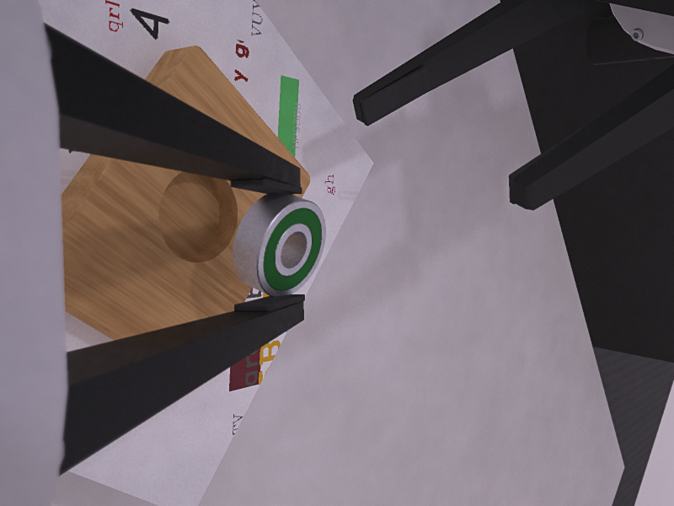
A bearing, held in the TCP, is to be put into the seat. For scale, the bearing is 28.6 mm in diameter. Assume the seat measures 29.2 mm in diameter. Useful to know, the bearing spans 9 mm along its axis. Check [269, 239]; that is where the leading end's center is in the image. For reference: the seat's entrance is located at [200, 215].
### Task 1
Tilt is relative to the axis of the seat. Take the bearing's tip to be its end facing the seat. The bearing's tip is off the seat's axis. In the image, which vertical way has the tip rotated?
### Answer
Up
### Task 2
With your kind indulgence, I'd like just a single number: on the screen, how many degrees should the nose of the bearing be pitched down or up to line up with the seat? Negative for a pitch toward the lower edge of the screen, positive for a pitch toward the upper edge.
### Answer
-12°
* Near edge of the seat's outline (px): [159, 209]
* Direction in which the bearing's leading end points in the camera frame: [-0.78, -0.32, 0.53]
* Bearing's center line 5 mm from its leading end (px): [282, 245]
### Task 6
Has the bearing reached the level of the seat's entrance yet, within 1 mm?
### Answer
No
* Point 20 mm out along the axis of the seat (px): [243, 219]
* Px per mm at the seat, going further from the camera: 2.7
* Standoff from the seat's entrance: 0.0260 m
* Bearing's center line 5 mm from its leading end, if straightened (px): [281, 241]
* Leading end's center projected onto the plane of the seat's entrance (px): [212, 232]
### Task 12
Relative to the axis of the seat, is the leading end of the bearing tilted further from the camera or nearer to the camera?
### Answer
Nearer
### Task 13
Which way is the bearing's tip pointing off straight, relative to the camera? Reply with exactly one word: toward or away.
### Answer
toward
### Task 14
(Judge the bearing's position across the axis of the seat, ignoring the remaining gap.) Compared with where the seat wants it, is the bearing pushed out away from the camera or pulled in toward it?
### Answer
Pushed out
